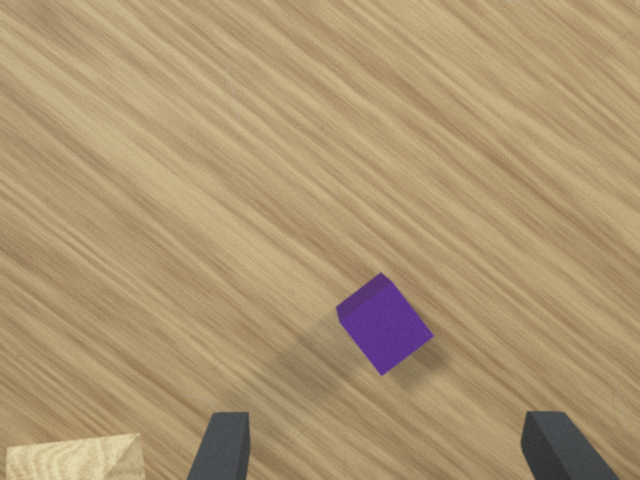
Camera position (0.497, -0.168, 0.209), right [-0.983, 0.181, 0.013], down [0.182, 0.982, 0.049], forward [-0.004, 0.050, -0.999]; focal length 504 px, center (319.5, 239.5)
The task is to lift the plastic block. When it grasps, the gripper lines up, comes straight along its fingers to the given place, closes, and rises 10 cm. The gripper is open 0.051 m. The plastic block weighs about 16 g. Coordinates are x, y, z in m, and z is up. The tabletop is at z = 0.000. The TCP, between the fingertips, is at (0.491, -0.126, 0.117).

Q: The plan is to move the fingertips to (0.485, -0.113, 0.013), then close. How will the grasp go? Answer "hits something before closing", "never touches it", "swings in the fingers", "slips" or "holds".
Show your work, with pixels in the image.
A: Open fingertips: (306, 347) and (435, 347)
Their height above the table: 0.013 m
Way in: clear.
The fingers overlap it by 0.018 m from their tips.
They meet a corner or a slope.
That's too steep for friction to hold.
Answer: slips

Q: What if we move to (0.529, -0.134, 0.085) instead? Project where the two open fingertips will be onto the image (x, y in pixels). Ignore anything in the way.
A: (107, 371) and (314, 371)

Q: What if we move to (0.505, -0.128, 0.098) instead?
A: (199, 396) and (426, 395)

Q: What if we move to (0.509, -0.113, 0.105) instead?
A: (185, 478) and (427, 477)
